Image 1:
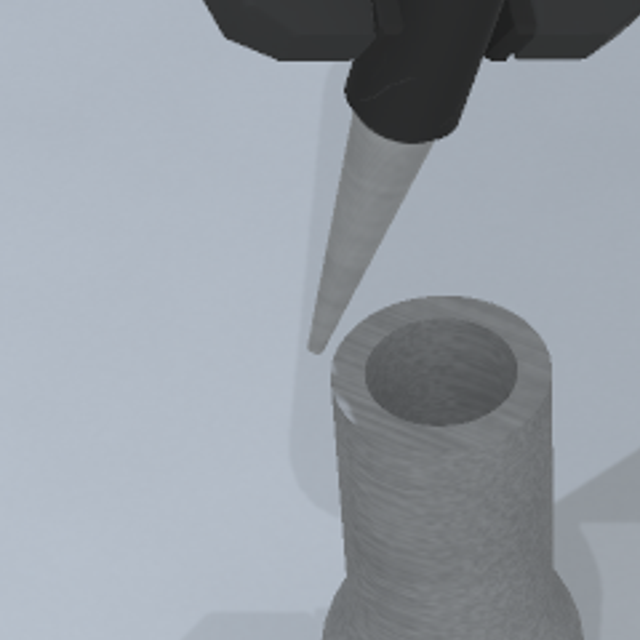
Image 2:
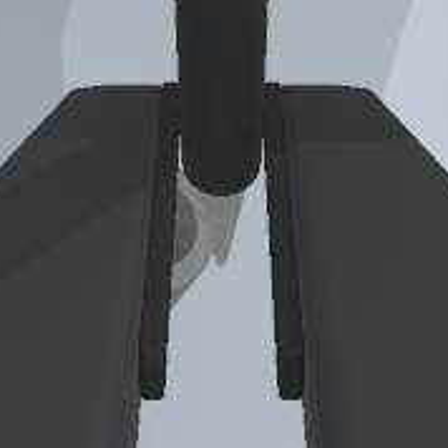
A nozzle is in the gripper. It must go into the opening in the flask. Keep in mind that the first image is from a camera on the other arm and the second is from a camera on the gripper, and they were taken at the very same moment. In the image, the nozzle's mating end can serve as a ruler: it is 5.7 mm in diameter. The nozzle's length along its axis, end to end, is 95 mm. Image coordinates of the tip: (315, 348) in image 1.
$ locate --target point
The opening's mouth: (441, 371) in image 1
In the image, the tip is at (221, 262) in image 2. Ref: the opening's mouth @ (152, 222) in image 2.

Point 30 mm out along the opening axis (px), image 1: (426, 13)
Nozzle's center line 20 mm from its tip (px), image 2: (221, 164)
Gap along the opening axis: 1.6 mm
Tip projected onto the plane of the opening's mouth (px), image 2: (216, 267)
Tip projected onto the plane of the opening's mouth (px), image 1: (316, 365)

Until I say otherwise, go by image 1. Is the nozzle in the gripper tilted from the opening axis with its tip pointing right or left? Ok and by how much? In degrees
19 degrees left

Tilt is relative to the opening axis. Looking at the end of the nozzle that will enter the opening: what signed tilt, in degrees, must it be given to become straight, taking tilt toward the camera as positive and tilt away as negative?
-3°

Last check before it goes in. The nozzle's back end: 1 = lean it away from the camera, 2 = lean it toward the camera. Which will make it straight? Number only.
2

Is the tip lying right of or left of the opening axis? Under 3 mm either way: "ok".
Left

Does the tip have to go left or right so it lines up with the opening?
Right

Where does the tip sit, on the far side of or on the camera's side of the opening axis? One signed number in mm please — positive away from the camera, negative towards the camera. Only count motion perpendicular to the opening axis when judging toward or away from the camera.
1.3

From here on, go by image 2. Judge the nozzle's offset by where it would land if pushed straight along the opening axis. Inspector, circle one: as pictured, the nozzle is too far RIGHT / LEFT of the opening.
Right

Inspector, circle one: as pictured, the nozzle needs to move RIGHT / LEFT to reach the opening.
Left
